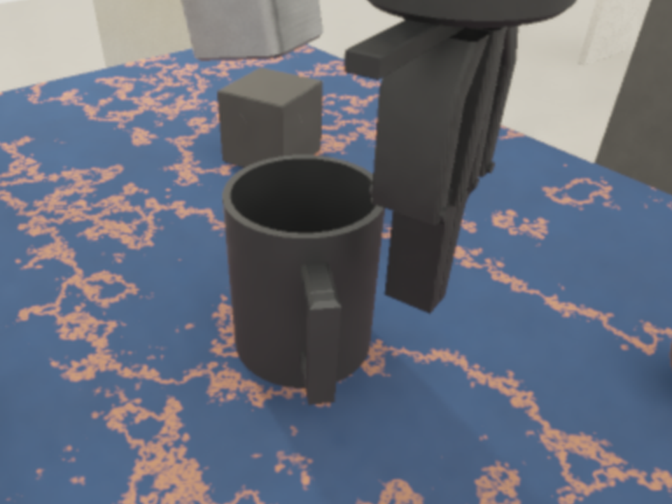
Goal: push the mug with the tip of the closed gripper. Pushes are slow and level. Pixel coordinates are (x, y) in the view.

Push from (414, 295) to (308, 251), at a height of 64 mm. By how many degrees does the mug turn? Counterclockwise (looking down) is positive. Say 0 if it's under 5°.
0
